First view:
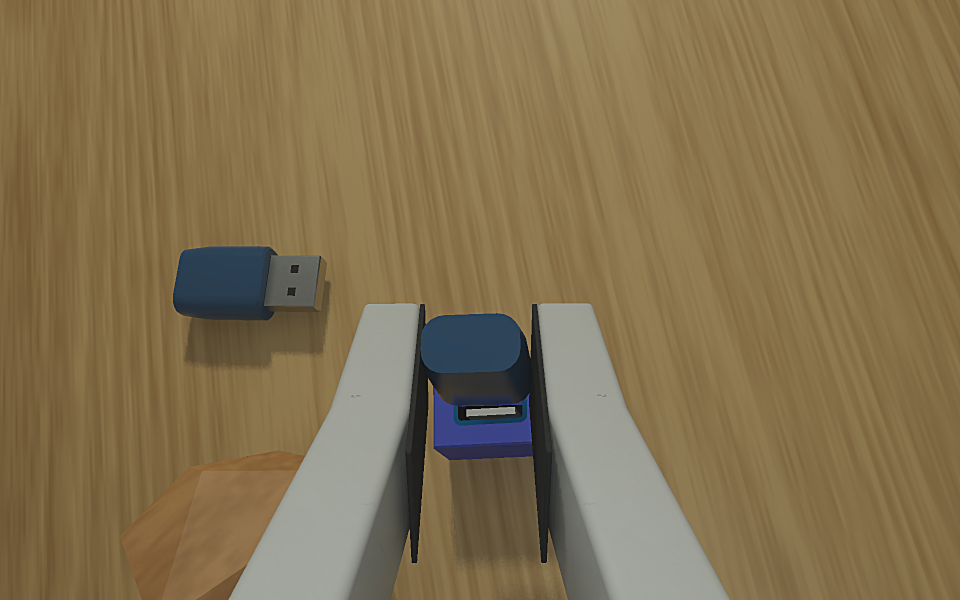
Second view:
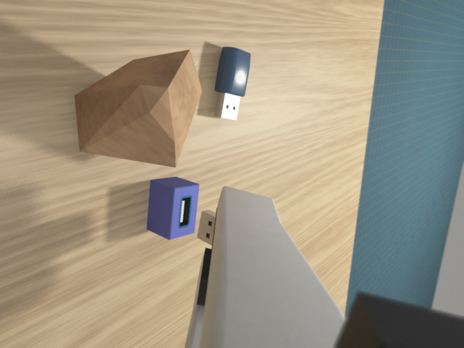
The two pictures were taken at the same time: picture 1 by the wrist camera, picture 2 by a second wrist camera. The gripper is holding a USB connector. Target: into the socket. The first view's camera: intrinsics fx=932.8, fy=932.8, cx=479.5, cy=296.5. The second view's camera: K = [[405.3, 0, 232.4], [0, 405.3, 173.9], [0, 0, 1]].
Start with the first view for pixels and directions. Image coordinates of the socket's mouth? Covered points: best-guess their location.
[489, 406]

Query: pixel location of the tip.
[491, 393]

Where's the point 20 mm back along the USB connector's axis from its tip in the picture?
[479, 365]

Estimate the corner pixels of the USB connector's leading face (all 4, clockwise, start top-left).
[458, 382], [523, 380], [524, 404], [458, 406]

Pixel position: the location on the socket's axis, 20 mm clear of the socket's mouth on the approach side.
[470, 382]

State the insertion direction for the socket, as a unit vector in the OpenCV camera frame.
[0.18, 0.32, 0.93]

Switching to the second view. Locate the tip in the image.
[202, 223]

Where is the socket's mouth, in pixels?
[185, 211]

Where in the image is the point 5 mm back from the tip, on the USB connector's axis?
[211, 228]

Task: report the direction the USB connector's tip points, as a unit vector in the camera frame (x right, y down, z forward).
[-0.76, -0.29, 0.58]

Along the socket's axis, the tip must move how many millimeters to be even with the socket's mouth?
10.6 mm

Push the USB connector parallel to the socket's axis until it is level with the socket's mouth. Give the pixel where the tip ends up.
[184, 216]

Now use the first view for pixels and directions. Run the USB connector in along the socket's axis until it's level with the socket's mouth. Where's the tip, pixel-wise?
[500, 405]

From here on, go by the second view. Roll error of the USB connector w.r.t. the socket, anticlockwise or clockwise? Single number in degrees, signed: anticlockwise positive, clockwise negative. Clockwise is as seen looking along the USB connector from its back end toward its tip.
-1

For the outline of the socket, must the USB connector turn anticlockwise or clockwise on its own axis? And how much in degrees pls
1 deg anticlockwise

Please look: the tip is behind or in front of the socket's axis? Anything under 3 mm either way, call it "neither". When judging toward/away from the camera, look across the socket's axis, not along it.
neither

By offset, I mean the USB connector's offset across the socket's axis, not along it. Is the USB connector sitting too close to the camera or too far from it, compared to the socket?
Too far

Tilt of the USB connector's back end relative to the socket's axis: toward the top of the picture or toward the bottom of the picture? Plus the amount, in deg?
3 deg down

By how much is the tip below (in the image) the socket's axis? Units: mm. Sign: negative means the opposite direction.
1.9

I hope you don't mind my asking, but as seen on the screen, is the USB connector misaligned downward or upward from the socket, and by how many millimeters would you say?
Downward, 1.9 mm
